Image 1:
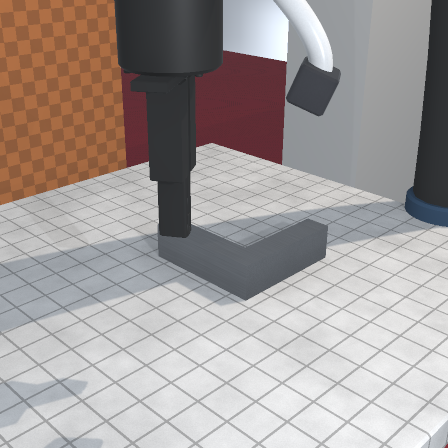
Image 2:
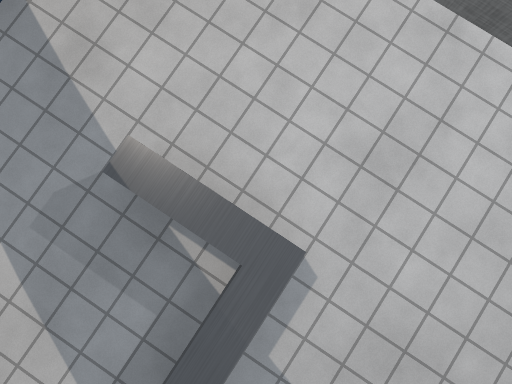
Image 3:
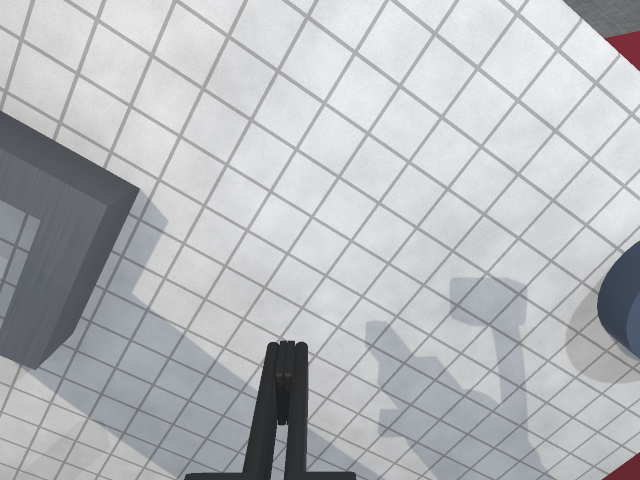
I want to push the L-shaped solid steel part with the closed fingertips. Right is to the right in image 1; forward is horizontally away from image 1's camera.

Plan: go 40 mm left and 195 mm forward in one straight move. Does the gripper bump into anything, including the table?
No.
